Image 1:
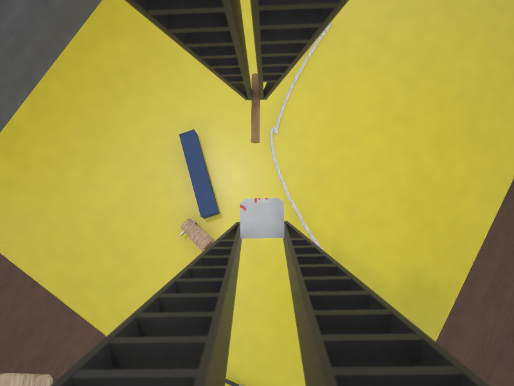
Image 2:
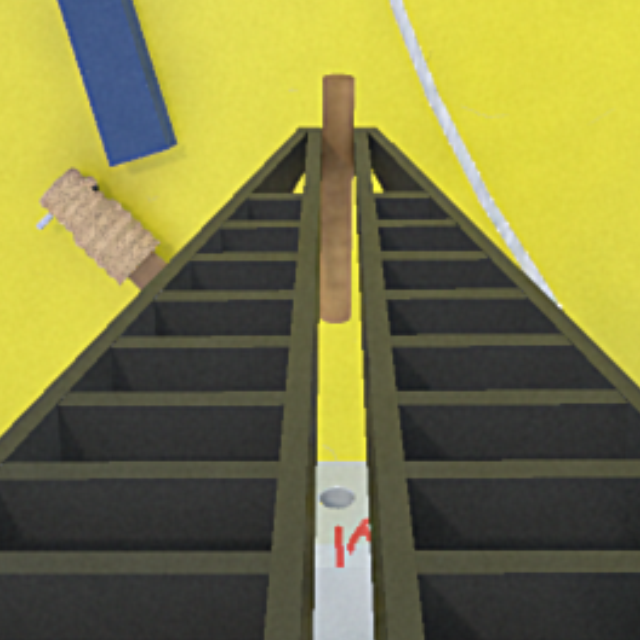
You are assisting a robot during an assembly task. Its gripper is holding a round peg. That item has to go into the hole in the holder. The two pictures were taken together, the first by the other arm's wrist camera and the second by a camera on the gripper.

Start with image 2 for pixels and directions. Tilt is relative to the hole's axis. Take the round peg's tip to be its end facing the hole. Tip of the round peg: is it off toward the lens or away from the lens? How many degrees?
Toward the lens, 3°

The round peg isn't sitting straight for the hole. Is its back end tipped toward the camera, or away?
Away

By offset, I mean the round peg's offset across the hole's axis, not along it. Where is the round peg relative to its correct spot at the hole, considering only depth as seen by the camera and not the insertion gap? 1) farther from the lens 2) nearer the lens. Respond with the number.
1
